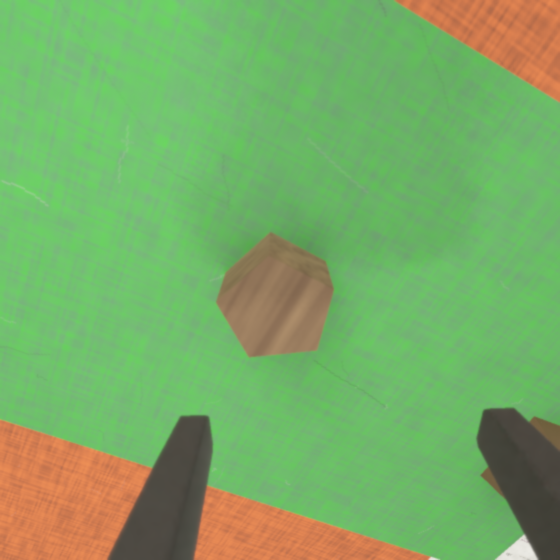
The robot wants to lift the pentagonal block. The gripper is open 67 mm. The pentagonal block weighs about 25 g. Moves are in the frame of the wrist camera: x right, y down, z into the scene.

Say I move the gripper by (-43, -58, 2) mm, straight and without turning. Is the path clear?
Yes.

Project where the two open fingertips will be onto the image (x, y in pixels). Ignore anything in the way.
(44, 203) and (306, 195)

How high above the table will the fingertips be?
66 mm

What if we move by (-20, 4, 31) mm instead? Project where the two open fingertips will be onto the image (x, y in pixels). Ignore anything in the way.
(167, 405) and (370, 400)

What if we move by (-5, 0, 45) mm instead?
(219, 383) and (403, 379)

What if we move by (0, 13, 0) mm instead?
(211, 484) and (479, 478)

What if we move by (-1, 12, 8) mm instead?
(212, 465) and (461, 460)

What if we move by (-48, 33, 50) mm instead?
(110, 465) and (285, 461)
